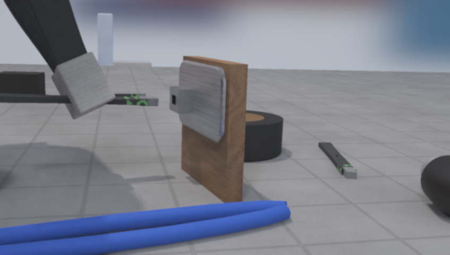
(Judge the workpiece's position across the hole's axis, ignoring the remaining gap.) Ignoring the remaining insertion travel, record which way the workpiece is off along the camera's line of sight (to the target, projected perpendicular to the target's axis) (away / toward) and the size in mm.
Away, 7.5 mm
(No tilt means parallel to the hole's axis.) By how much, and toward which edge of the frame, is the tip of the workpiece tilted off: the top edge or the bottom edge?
3° toward the bottom edge
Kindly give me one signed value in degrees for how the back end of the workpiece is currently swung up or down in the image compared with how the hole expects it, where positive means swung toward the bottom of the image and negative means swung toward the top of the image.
-3°
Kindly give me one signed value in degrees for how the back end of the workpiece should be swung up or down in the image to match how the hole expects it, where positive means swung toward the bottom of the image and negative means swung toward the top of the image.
+3°
